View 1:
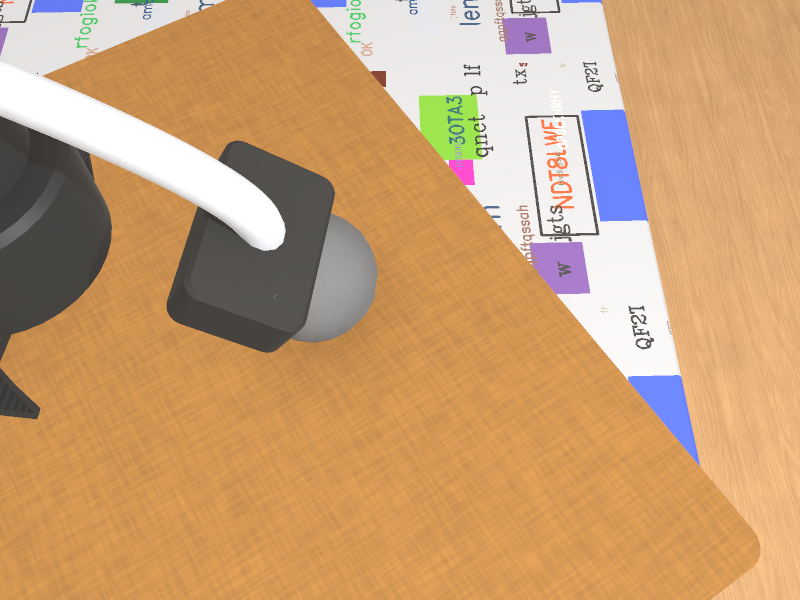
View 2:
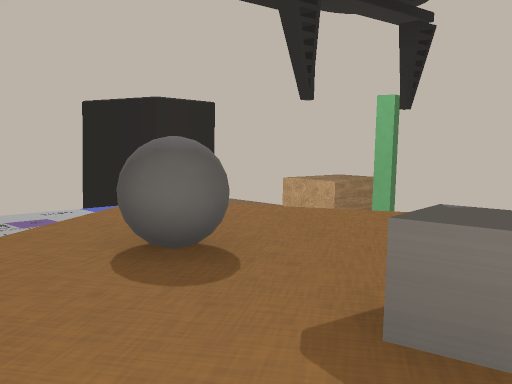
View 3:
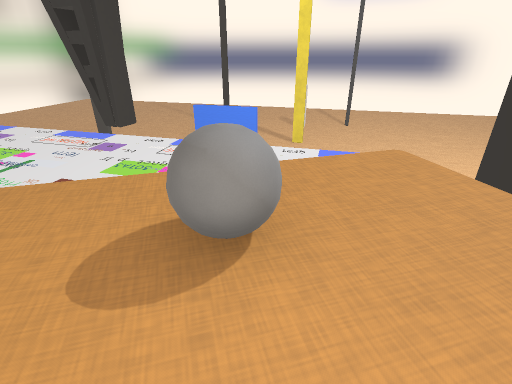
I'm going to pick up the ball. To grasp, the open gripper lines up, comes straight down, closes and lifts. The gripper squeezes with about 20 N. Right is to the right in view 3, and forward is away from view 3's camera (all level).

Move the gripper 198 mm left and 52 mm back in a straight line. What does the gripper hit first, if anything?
Nothing
